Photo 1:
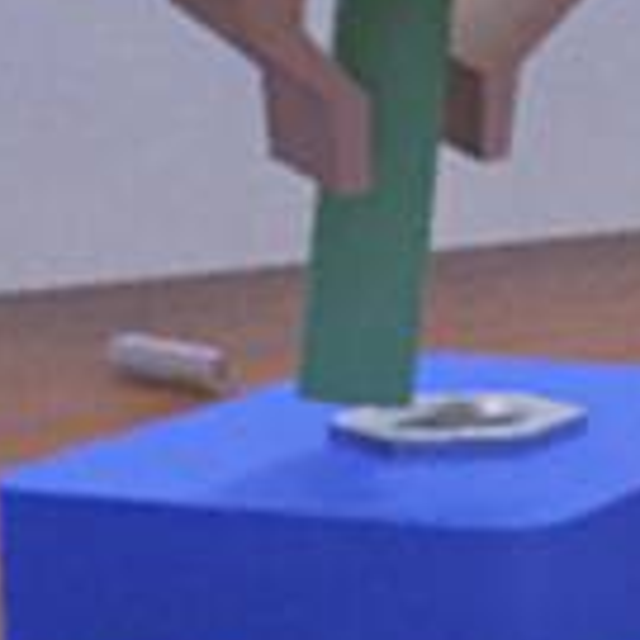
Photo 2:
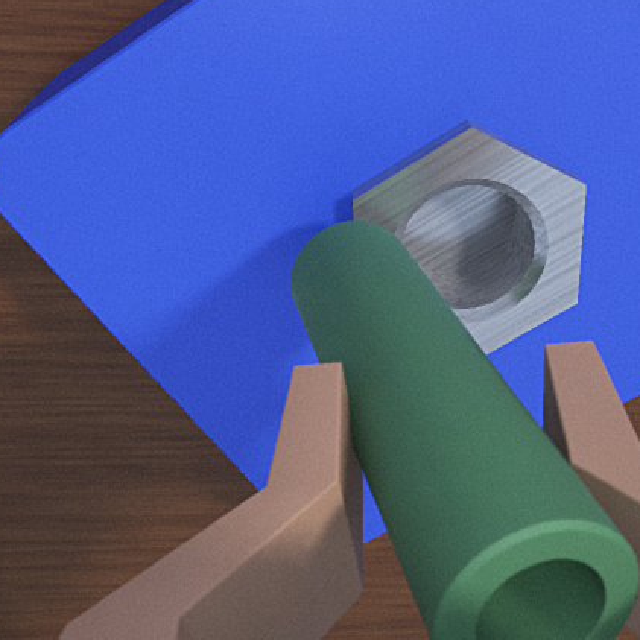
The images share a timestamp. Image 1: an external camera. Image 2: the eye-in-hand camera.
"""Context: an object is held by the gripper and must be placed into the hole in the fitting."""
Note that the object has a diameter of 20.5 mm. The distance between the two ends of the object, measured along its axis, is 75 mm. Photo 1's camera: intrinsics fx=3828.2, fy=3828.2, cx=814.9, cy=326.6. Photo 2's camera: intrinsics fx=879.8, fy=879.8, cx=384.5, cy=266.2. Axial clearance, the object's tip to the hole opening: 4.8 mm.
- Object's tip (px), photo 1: (354, 403)
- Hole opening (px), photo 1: (457, 415)
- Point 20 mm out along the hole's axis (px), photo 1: (454, 303)
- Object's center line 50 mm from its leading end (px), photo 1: (383, 114)
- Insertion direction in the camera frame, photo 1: [0.02, 0.99, 0.17]
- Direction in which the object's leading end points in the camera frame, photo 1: [-0.10, 0.99, 0.03]
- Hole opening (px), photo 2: (469, 254)
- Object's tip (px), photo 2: (351, 278)
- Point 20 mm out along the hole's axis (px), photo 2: (493, 311)
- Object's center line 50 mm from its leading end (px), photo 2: (450, 453)
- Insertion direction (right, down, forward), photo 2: [-0.09, -0.45, 0.89]
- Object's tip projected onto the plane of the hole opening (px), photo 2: (349, 265)
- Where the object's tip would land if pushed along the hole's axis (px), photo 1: (355, 431)

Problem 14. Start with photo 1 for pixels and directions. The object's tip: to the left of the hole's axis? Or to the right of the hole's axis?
Left

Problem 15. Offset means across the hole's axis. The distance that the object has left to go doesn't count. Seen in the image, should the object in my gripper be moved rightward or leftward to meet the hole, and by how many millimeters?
Rightward, 18 mm

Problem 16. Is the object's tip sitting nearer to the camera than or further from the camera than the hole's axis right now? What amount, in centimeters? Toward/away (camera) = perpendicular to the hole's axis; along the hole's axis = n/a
Nearer, 1.1 cm

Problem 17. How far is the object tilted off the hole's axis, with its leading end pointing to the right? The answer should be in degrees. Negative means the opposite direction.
-8

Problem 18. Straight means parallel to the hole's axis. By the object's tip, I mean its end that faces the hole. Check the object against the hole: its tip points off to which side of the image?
Left

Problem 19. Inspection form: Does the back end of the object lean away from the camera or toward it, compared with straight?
The back end leans 7° away from the camera.

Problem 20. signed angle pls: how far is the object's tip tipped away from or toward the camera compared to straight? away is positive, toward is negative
-7°

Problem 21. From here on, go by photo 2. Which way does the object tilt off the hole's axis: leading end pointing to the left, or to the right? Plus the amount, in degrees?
Left, 10 degrees

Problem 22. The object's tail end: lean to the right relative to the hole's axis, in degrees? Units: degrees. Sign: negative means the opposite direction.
10
